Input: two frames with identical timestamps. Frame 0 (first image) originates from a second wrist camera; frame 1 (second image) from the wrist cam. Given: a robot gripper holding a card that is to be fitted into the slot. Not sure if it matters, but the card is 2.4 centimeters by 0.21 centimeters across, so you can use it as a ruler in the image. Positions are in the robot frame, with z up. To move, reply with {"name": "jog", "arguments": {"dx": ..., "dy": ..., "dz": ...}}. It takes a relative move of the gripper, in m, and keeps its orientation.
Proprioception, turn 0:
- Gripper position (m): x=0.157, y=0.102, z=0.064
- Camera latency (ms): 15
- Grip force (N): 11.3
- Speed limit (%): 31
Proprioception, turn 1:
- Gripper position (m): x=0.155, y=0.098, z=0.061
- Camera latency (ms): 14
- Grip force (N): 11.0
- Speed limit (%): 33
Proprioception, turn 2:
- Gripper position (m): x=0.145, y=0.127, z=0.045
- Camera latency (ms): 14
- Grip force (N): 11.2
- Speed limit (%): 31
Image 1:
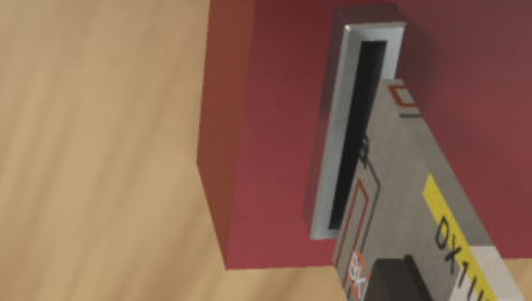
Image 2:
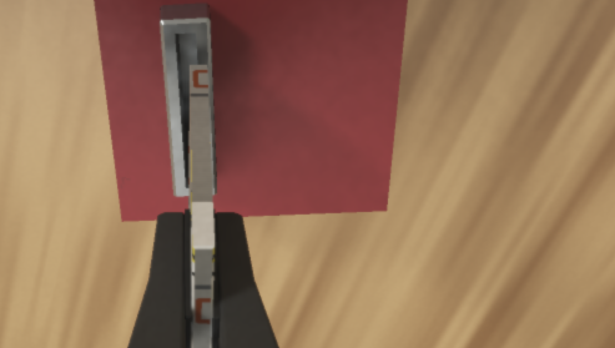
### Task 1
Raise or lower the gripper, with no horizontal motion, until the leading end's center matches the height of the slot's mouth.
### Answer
{"name": "jog", "arguments": {"dx": 0.000, "dy": 0.000, "dz": -0.002}}
